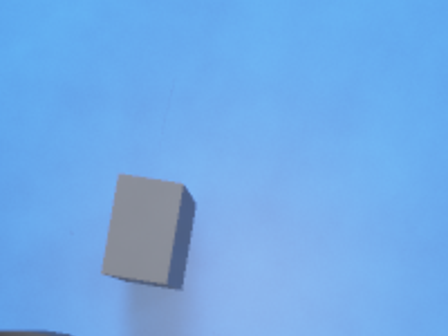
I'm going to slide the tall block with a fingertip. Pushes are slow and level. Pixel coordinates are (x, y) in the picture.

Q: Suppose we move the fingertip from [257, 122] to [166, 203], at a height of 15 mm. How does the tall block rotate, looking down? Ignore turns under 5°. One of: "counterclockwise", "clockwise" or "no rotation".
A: counterclockwise
